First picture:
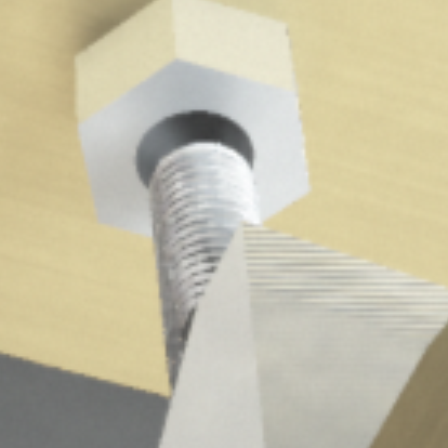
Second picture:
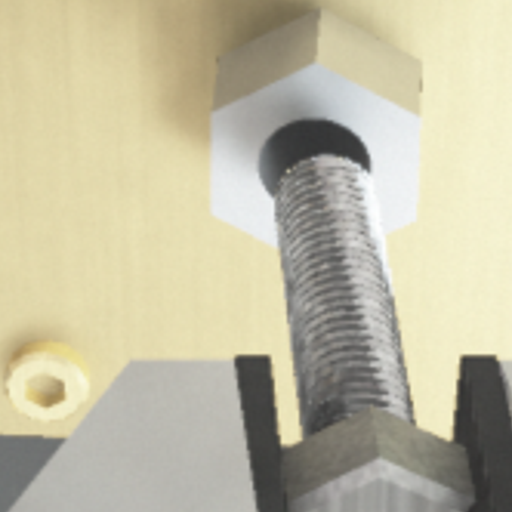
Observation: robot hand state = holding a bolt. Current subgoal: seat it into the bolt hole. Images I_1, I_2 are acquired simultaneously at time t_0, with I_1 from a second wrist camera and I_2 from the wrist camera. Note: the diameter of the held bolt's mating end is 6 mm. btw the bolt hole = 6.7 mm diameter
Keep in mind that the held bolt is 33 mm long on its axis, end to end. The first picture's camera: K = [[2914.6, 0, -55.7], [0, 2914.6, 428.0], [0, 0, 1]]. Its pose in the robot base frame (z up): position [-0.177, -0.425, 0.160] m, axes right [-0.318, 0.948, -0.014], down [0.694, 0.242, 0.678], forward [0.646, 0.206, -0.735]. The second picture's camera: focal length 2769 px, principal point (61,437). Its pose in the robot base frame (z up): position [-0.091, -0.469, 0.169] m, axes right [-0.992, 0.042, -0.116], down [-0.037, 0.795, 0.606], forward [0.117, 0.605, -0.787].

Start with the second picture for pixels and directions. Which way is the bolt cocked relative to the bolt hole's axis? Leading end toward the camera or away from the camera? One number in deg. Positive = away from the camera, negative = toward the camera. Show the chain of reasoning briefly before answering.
Leading end at (324,197)
20 mm back along its center line: (353,395)
If it were straight, that would be at (308,403)
The difference has a component of 9.6 px toward the camera
At about 15.38 px/mm, that's 9.6 / 15.38 = 0.6 mm
Its tail end leans asin(0.6 / 20) = 2° that way, so its leading end points away from the camera
So: 2
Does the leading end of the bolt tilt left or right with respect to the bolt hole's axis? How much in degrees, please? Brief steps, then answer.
Leading end at (324,197)
20 mm back along its center line: (353,395)
If it were straight, that would be at (308,403)
The difference has a component of 44.4 px right
At about 19.23 px/mm, that's 44.4 / 19.23 = 2.3 mm
Its tail end leans asin(2.3 / 20) = 7° that way, so its leading end points left
So: left, 7°
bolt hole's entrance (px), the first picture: (194,158)
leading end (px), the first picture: (201,186)
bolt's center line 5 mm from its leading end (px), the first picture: (208,234)
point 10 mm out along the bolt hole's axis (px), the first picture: (203,272)
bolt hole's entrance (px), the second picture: (314,167)
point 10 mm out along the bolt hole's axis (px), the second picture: (306,261)
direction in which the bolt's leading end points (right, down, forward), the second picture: [0.00, -0.59, 0.81]
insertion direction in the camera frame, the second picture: [0.12, -0.61, 0.79]
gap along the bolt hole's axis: 3.4 mm
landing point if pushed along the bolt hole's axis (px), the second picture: (326,166)
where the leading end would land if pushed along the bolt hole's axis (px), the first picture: (198,149)
